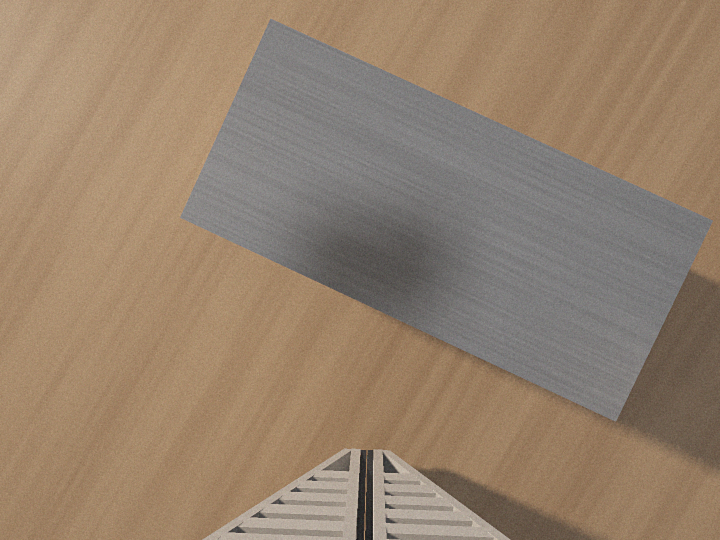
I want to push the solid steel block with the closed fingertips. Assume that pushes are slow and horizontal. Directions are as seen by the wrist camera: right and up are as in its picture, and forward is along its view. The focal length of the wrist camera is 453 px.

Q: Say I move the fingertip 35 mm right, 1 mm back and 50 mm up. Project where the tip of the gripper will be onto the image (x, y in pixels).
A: (523, 246)

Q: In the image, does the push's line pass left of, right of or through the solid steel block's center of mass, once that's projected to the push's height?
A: Right of it

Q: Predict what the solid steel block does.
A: It slides, and turns counterclockwise by about 35° (seen from above).
